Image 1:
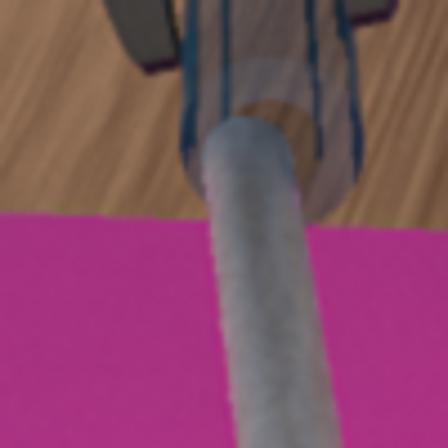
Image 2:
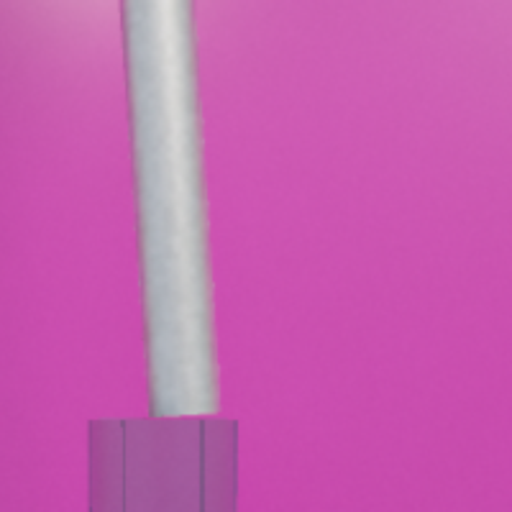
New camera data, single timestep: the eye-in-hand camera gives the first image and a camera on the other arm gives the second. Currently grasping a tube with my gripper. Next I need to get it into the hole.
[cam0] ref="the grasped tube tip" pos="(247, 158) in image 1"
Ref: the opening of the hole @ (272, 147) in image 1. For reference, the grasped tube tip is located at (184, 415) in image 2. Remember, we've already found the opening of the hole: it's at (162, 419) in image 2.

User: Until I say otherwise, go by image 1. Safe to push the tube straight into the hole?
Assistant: Not yet. Tilt the tube's back end 4° to the left, pivoting on its tip. Shift the tube 1.6 mm to the right and 0.6 mm toward the viewer. Then slide it straight in.
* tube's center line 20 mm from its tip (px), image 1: (273, 331)
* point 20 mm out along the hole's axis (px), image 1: (277, 322)
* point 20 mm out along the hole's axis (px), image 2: (162, 153)
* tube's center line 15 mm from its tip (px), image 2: (171, 217)
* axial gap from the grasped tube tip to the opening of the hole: 0.3 mm
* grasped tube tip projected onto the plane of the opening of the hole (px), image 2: (184, 419)
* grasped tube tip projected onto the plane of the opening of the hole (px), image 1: (247, 156)
